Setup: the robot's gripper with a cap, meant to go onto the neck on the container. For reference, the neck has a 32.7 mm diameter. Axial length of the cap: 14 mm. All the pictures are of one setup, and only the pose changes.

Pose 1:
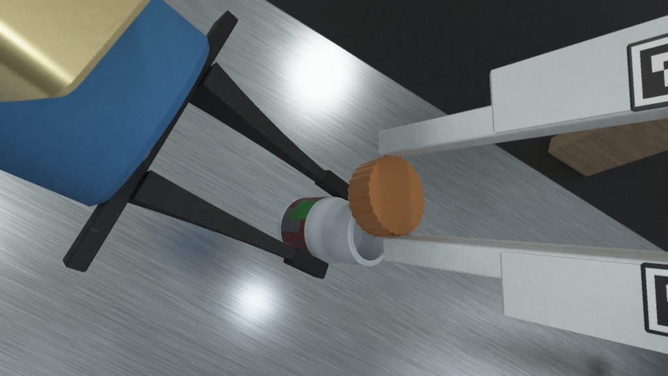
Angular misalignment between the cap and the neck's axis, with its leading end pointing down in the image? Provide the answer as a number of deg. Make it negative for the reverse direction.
7
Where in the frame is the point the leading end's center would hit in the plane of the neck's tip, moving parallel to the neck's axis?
[371, 198]
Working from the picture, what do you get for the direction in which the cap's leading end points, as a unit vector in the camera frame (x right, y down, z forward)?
[-0.60, 0.16, 0.78]

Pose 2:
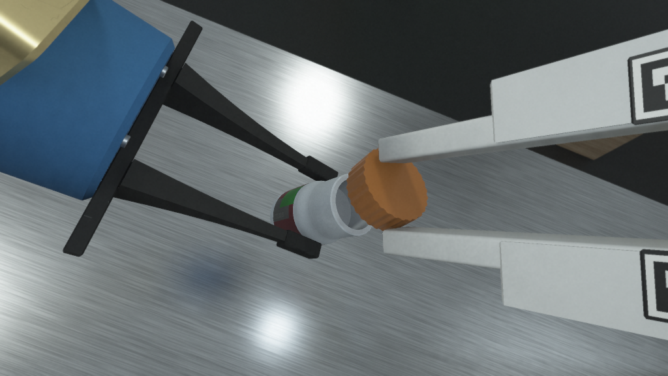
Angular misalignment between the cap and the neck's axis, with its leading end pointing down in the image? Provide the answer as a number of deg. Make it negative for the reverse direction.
14
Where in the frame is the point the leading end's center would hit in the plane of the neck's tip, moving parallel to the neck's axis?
[358, 200]
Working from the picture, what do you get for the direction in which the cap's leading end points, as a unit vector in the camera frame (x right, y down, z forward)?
[-0.51, 0.43, 0.75]
